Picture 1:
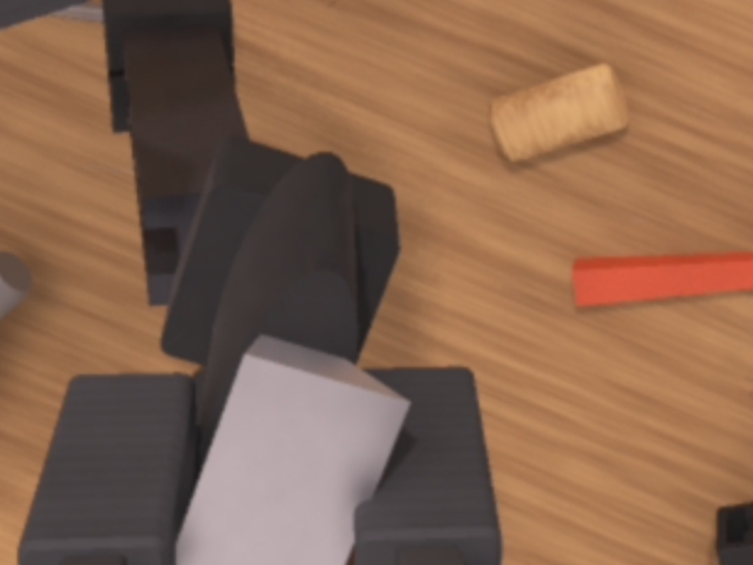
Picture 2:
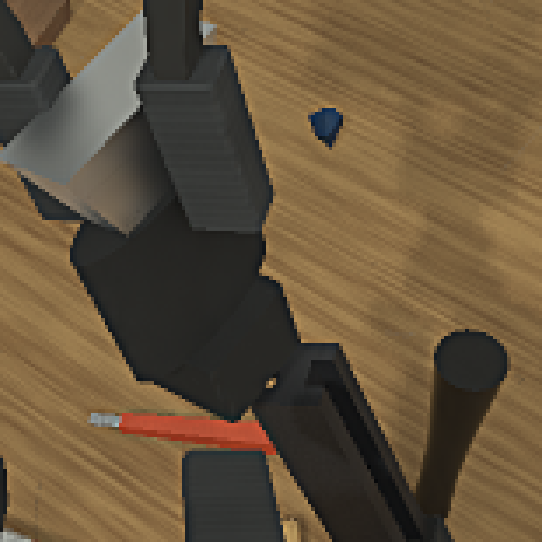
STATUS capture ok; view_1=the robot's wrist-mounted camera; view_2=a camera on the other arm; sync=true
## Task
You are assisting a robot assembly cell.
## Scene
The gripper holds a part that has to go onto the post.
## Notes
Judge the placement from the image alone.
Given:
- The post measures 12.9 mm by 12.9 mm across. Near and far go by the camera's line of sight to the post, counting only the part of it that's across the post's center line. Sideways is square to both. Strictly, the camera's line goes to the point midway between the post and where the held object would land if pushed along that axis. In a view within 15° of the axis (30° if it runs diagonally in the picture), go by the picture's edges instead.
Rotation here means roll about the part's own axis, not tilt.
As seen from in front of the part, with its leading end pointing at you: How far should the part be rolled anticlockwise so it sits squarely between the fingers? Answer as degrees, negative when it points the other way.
-20
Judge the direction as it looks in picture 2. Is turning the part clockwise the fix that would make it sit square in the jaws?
No
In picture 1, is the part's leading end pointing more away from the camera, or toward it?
Away
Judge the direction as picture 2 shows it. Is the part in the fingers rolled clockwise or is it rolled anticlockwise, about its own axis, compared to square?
Clockwise
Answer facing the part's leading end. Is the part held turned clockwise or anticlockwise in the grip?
Anticlockwise
